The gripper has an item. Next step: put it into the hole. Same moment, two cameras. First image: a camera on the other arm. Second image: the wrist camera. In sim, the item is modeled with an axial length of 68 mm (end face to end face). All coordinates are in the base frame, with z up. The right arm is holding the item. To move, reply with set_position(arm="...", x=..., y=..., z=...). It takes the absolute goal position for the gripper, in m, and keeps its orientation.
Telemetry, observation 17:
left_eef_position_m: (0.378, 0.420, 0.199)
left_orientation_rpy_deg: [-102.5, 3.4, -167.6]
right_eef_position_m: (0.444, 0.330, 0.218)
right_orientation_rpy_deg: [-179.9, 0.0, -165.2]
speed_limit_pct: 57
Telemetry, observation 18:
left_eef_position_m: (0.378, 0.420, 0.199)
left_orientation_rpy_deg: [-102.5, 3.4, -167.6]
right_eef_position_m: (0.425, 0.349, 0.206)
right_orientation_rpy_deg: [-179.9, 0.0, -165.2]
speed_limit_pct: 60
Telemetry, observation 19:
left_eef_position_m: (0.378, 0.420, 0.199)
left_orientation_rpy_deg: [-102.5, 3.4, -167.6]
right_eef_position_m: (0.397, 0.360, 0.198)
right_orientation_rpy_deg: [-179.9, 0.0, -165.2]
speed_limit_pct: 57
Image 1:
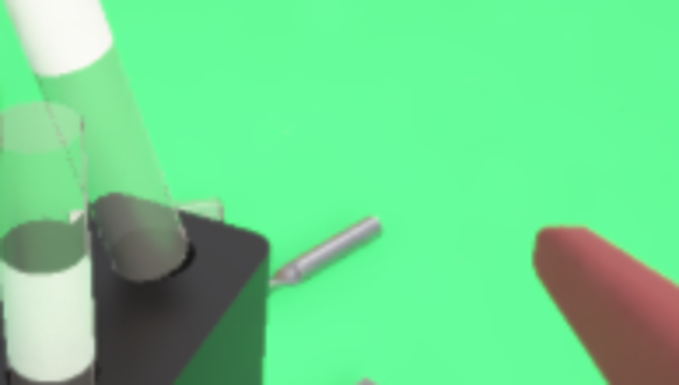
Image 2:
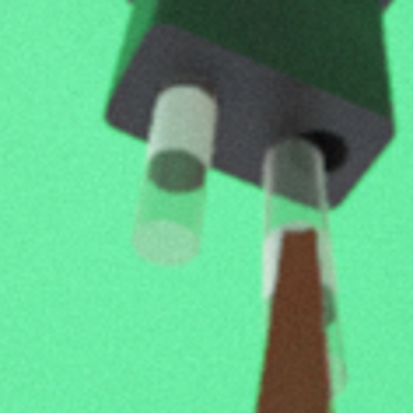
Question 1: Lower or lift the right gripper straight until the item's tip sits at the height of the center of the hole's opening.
set_position(arm="right", x=0.397, y=0.360, z=0.195)
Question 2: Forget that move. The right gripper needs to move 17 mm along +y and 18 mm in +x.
set_position(arm="right", x=0.415, y=0.377, z=0.198)
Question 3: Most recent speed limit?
57%
